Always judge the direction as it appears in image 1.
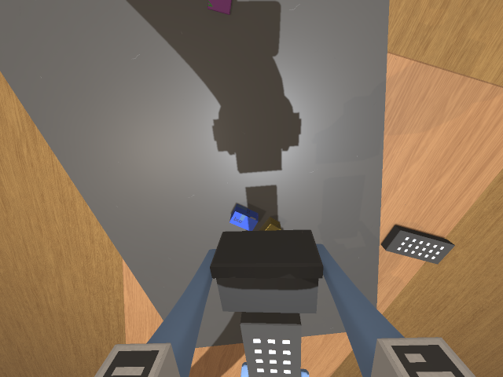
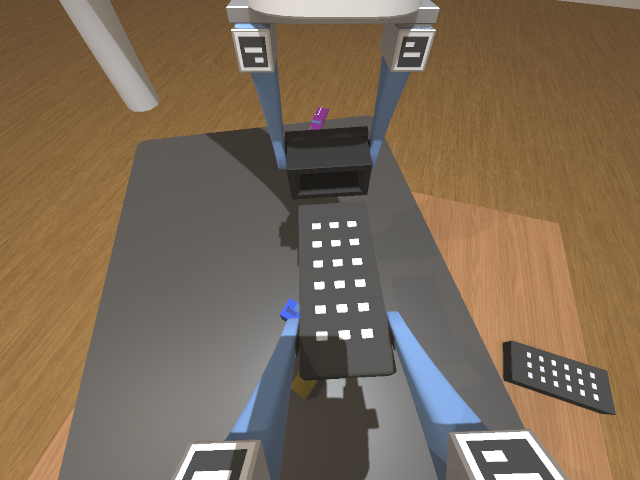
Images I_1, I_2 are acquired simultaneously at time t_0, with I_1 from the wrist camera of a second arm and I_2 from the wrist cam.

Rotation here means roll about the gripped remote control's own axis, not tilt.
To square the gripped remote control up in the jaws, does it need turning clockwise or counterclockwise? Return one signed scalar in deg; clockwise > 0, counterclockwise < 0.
3

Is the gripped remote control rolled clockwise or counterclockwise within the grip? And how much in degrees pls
counterclockwise, 3 degrees
